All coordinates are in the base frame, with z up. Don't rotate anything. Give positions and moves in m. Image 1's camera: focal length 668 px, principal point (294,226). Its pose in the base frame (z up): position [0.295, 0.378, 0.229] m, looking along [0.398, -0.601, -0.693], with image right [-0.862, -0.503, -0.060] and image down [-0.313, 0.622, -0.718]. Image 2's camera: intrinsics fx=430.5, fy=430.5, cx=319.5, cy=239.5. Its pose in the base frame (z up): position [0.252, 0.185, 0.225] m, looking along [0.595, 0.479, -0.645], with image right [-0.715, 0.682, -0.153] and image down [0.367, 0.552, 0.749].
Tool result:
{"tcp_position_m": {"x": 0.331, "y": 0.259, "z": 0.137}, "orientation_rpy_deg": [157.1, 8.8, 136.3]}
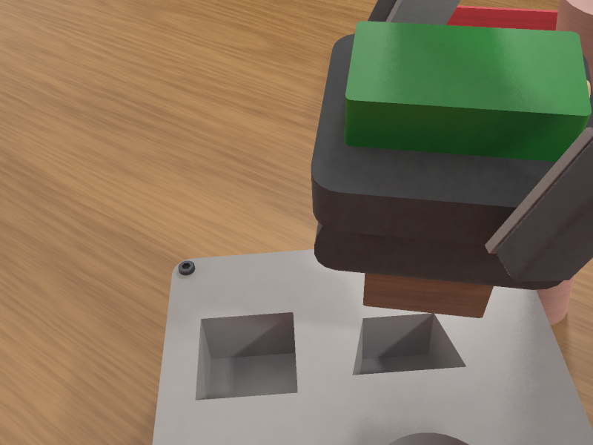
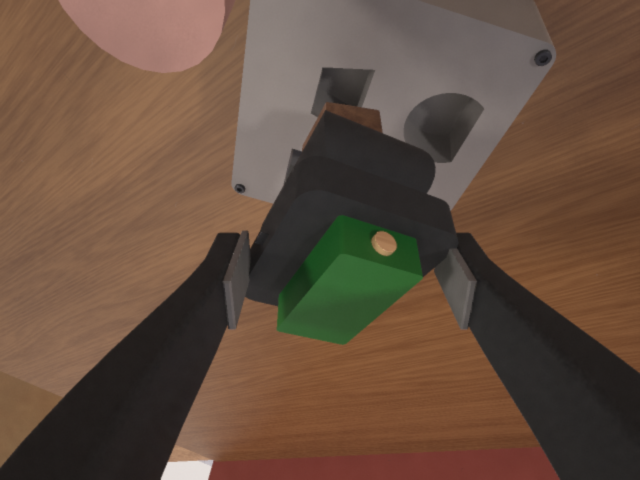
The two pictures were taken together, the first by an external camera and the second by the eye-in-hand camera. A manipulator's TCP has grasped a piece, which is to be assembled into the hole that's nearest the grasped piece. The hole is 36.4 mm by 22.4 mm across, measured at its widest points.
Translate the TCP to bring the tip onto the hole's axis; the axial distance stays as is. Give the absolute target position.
{"x": 0.335, "y": 0.260, "z": 0.137}
